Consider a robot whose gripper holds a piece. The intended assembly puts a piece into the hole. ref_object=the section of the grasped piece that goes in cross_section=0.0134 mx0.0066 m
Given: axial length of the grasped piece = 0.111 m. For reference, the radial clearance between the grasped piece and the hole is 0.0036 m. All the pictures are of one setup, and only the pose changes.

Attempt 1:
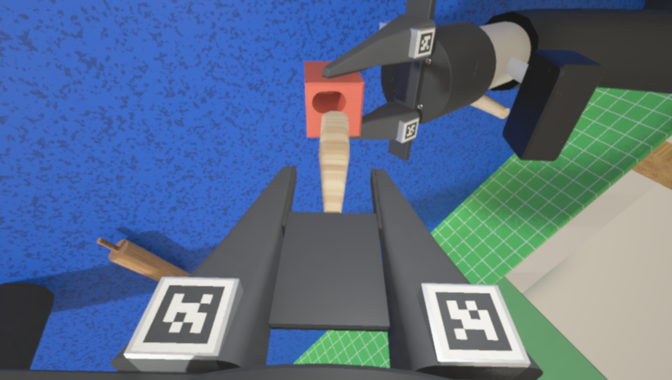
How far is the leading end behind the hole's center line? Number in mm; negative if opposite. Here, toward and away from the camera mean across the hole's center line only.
-3.9
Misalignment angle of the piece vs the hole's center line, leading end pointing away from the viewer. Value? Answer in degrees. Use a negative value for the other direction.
-3
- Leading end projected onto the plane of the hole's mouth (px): (330, 95)

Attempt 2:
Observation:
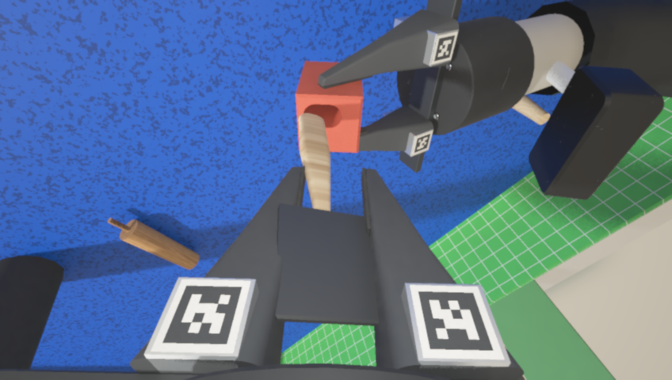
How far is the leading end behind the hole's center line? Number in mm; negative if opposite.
-0.1
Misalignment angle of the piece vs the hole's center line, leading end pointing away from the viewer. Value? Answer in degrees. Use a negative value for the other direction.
4
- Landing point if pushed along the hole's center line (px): (311, 114)

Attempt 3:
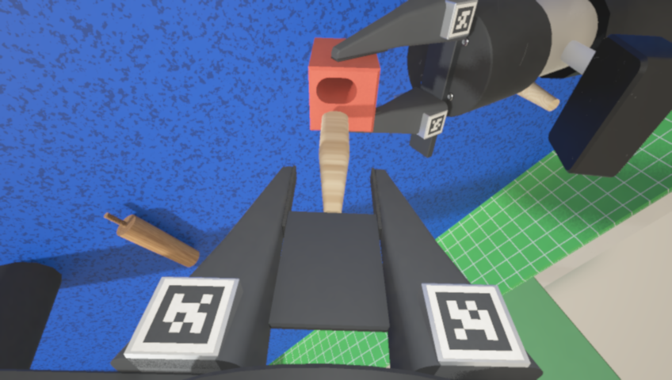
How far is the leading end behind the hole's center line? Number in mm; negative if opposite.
11.5
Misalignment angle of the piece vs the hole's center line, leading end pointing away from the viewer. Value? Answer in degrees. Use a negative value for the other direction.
0
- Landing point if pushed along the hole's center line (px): (335, 112)

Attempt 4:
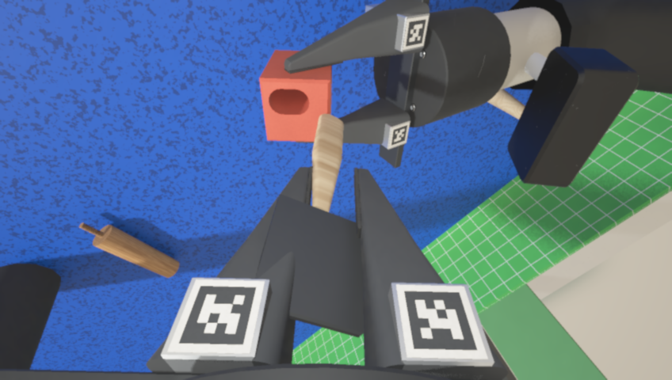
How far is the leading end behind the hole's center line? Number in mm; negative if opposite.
4.5
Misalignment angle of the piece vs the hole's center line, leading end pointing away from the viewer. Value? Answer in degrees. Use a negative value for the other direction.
1
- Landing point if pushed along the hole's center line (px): (331, 118)

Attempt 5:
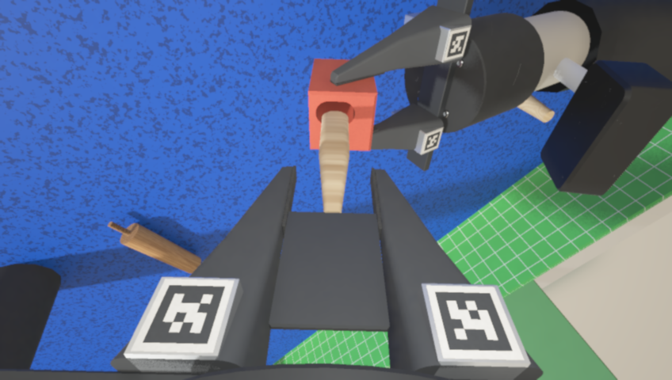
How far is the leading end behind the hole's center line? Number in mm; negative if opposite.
0.0
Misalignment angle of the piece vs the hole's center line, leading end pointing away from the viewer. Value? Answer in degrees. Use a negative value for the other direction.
0
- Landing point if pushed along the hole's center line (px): (335, 113)

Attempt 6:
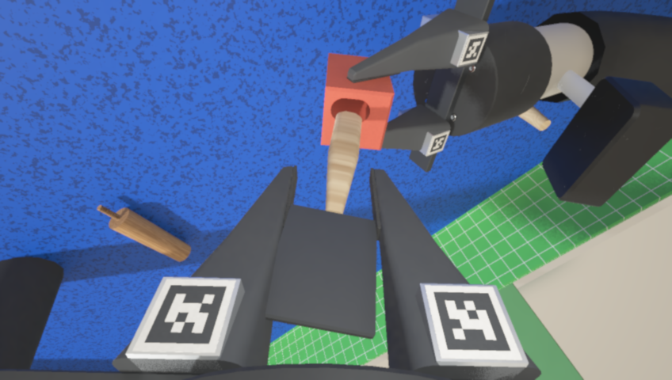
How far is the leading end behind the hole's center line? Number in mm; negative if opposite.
1.6
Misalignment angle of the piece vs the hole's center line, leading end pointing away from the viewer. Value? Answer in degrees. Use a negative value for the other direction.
2
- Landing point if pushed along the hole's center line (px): (349, 113)

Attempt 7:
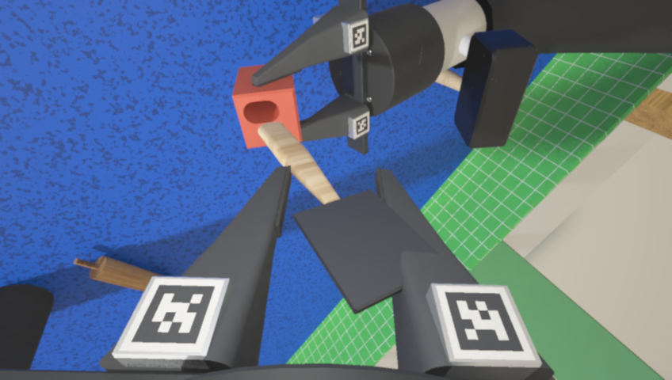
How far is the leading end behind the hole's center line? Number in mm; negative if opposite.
-4.6
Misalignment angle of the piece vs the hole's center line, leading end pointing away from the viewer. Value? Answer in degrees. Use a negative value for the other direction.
7
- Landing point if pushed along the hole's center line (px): (269, 105)

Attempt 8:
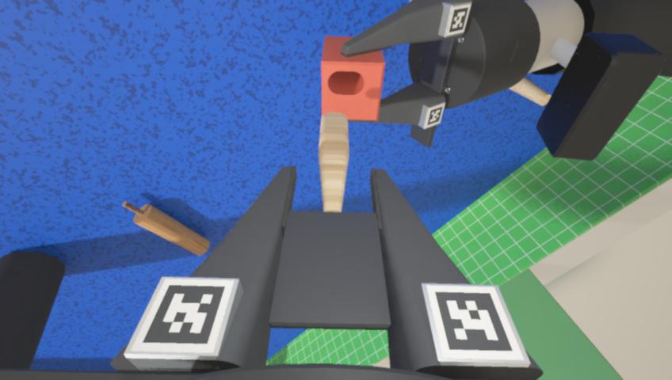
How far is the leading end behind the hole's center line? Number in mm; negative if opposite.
7.1
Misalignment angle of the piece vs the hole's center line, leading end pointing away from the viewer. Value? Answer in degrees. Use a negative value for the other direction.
1
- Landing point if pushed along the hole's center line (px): (335, 95)
